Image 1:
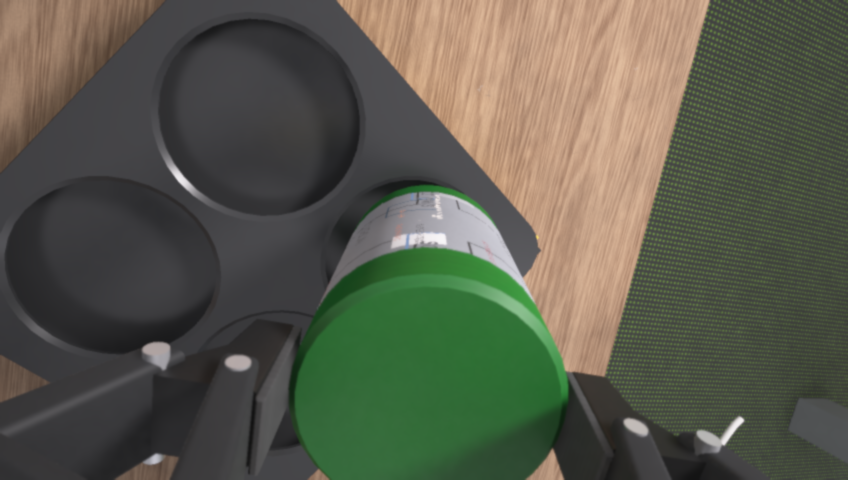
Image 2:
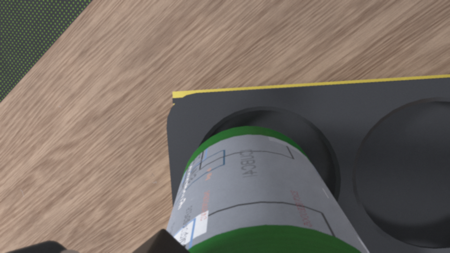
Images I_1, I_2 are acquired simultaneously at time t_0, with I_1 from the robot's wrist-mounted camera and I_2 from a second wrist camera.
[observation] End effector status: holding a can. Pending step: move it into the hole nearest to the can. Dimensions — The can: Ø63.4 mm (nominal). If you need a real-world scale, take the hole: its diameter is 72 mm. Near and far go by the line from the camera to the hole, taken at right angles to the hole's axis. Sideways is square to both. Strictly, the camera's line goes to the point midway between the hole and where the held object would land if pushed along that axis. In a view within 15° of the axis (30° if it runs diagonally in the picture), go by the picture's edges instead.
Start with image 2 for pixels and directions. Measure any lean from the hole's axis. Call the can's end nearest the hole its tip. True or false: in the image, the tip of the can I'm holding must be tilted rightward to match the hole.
True

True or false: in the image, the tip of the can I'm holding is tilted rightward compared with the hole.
False

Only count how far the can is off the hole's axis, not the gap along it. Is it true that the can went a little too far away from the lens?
Yes

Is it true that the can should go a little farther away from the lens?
No

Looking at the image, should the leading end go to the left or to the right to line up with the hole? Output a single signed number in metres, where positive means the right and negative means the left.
0.0064

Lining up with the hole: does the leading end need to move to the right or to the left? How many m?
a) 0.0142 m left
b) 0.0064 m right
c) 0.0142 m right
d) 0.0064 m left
b

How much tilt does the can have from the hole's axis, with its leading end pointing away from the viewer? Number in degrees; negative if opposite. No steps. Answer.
-8

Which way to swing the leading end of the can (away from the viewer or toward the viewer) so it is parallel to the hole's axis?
away
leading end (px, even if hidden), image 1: [426, 259]
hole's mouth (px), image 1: [409, 261]
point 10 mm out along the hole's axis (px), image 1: [414, 270]
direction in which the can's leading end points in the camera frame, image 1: [0.00, -0.30, 0.95]
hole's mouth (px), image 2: [263, 180]
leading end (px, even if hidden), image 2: [248, 187]
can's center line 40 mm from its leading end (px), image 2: [255, 239]
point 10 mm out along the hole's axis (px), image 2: [262, 185]
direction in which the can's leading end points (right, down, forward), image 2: [0.00, -0.28, 0.96]
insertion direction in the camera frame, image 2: [0.16, -0.11, 0.98]
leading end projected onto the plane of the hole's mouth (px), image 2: [250, 181]
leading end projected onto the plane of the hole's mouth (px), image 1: [419, 250]

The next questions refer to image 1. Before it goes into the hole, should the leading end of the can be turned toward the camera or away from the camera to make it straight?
toward

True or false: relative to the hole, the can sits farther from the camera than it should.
False
